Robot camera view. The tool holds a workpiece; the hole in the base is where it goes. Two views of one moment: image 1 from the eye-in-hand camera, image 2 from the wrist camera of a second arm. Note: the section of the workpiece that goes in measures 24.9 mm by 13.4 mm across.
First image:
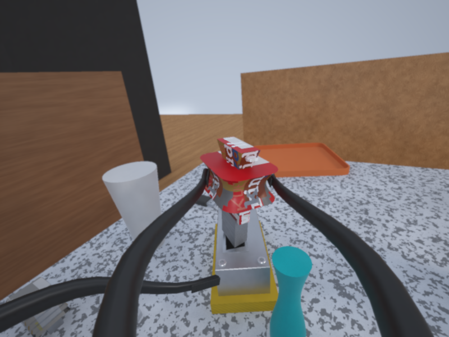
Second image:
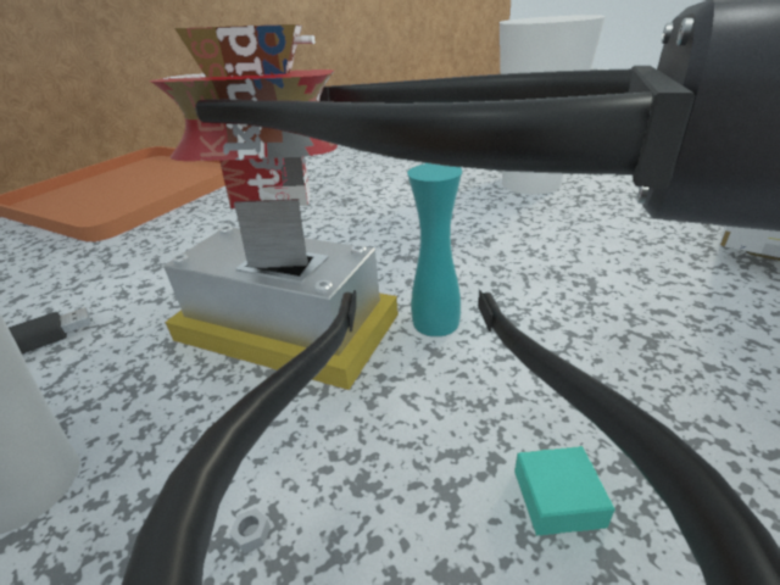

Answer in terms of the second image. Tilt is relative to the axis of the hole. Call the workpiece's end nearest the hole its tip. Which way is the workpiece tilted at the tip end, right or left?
Left
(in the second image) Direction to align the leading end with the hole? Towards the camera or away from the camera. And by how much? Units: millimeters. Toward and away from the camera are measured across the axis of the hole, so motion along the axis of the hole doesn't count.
0 mm
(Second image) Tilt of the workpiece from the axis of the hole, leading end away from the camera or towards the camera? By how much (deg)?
4 deg towards
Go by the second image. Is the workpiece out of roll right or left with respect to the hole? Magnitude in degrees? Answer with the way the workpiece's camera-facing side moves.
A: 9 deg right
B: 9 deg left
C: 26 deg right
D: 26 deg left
C
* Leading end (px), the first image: [234, 236]
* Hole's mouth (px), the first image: [234, 237]
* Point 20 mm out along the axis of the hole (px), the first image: [233, 219]
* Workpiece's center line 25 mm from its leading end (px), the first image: [235, 213]
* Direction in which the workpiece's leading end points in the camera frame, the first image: [0.00, 0.92, 0.40]
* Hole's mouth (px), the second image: [282, 262]
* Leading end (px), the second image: [281, 260]
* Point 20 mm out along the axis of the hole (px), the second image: [272, 219]
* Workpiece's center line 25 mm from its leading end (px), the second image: [271, 203]
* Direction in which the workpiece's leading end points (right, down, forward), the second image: [0.03, 0.87, 0.50]
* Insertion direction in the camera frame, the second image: [0.07, 0.83, 0.56]
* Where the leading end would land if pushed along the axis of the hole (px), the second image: [281, 262]
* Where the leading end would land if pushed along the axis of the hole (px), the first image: [234, 237]
